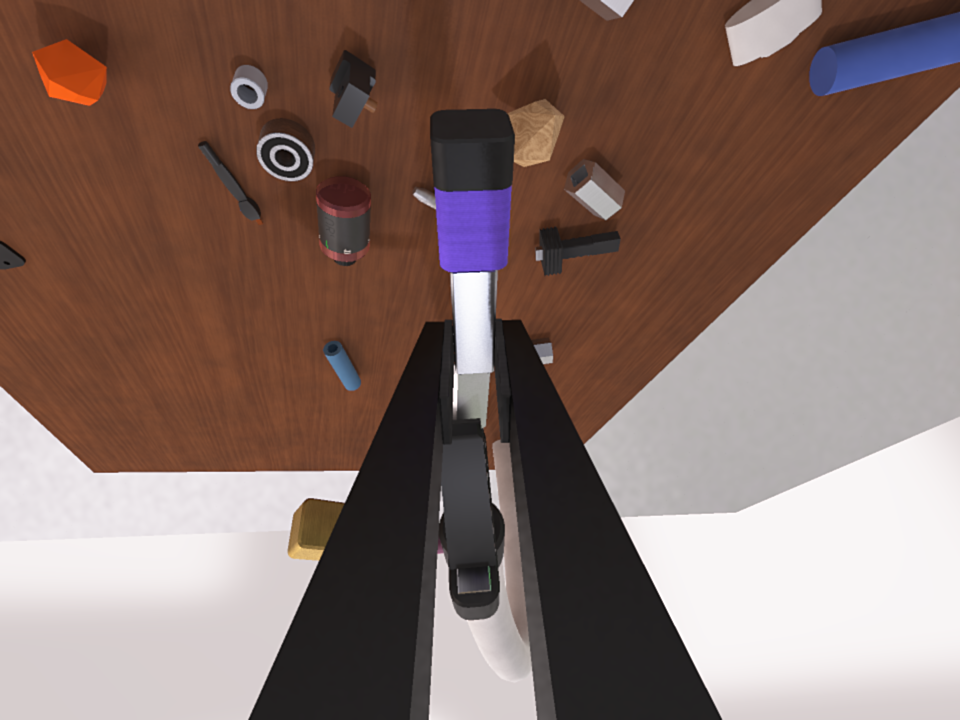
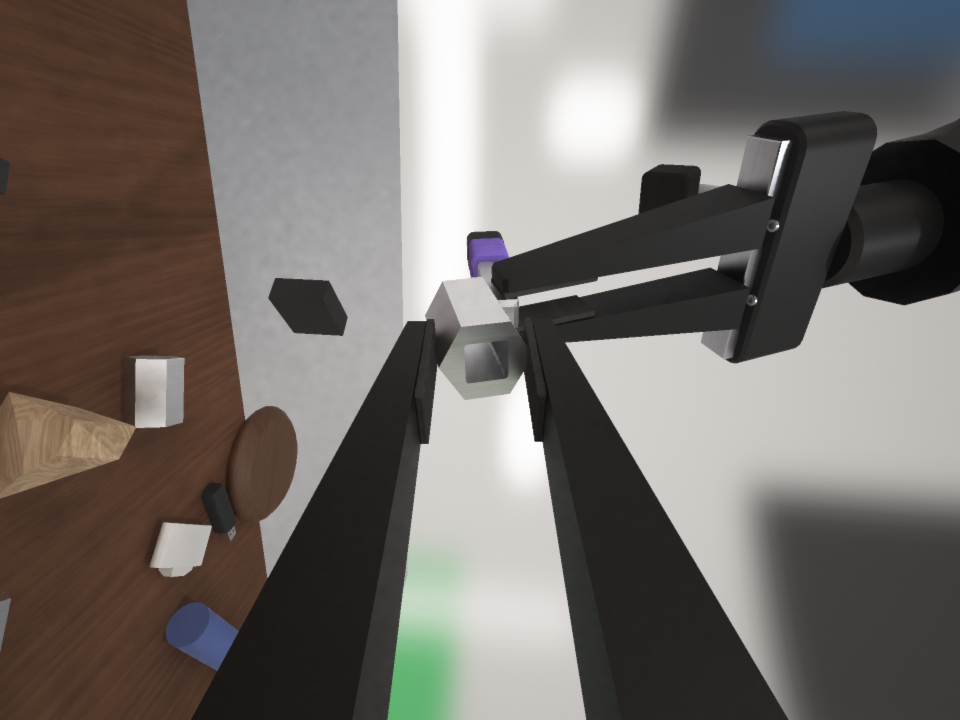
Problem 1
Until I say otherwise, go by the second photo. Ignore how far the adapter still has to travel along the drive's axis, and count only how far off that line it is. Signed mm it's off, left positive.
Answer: 13.7 mm

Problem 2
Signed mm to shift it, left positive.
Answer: -13.7 mm

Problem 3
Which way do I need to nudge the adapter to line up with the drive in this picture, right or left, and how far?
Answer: Right, 13.7 mm

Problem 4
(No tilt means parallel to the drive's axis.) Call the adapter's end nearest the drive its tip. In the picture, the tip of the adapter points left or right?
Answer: left

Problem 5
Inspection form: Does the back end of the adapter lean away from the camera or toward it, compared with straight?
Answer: The back end leans 2° toward the camera.

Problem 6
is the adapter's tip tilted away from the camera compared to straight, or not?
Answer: yes

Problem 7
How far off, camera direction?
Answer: 7.7 mm too close to the camera.

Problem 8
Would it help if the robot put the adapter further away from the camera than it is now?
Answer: Yes
